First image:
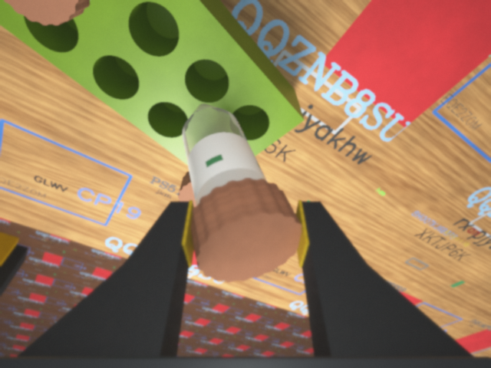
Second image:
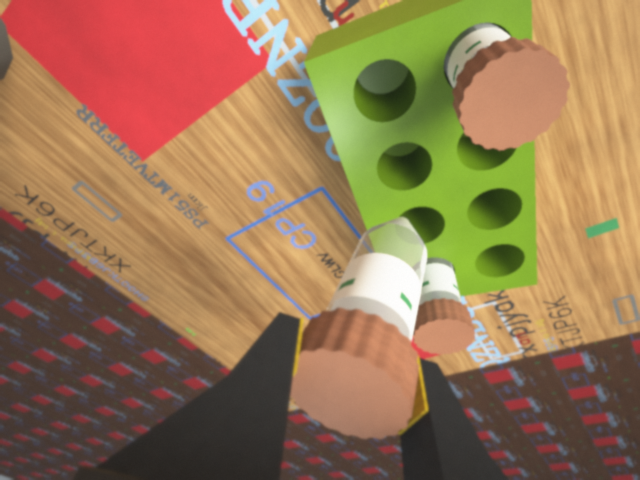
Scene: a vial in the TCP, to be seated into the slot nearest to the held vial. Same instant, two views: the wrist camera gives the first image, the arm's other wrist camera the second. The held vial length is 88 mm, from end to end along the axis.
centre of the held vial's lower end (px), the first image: [203, 109]
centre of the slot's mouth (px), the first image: [207, 82]
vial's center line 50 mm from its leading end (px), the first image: [224, 170]
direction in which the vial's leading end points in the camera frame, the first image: [-0.27, -0.66, 0.71]
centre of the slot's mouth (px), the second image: [404, 167]
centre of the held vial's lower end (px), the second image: [401, 223]
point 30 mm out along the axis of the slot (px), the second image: [409, 200]
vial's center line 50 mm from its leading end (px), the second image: [376, 297]
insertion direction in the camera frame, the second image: [0.10, -0.65, 0.75]
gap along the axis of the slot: 45 mm
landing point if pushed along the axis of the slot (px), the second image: [395, 171]
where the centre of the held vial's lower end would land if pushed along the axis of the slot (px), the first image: [211, 76]

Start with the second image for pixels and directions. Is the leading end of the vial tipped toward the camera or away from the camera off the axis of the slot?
away

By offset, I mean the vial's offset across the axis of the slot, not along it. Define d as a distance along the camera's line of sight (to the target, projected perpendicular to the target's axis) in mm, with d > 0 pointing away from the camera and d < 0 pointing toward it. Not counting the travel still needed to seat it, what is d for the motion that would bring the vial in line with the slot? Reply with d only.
-1

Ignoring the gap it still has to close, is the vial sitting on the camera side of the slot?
No
